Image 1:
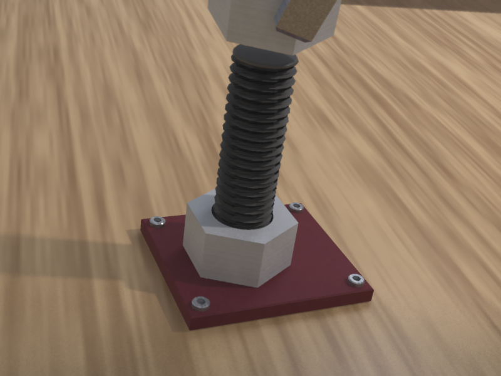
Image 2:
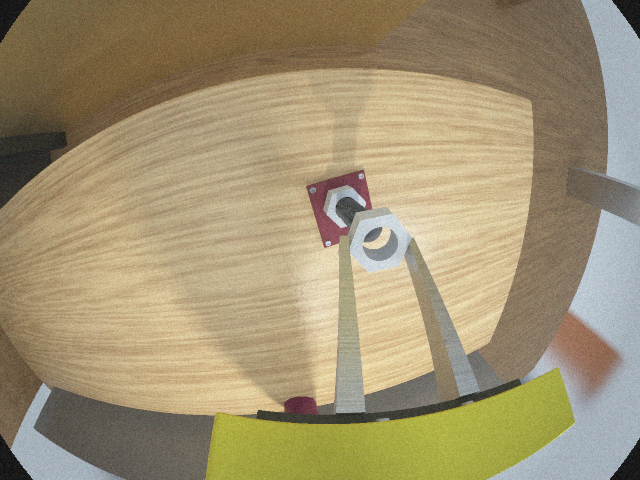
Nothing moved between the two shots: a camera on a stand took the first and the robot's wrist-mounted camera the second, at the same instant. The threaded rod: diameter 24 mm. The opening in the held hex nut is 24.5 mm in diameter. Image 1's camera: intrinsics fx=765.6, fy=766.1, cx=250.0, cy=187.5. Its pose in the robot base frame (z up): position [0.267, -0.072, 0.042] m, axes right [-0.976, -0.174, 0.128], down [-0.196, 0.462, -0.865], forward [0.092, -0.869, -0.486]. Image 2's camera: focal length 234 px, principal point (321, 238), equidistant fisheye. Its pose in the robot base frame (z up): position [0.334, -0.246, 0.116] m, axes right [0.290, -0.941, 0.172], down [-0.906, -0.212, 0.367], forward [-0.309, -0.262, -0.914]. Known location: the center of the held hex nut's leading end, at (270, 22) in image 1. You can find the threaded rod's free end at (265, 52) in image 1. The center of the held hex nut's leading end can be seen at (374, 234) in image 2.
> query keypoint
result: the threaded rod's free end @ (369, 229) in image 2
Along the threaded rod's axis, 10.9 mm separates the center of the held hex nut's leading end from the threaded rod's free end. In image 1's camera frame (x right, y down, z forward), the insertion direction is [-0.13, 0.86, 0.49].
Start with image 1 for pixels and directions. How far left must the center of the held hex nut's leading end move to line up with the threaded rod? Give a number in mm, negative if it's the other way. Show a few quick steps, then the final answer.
Leading end at (270, 22), threaded rod at (265, 52)
Gap along the axis ≈ 10.9 mm
Pushed straight on, it lands at (265, 52)
Its miss has a component of 0.0 px left
Scale that way ≈ 2.86 px/mm
Offset = 0.0 / 2.86 = 0.0 mm
Final answer: 0.0

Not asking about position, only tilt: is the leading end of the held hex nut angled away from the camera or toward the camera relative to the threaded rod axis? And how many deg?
Away, 11°
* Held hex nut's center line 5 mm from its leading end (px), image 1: (272, 9)
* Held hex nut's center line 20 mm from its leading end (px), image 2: (380, 244)
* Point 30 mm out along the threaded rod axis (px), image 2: (385, 244)
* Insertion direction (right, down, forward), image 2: [-0.17, -0.37, 0.91]
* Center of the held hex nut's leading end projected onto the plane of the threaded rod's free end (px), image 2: (369, 229)
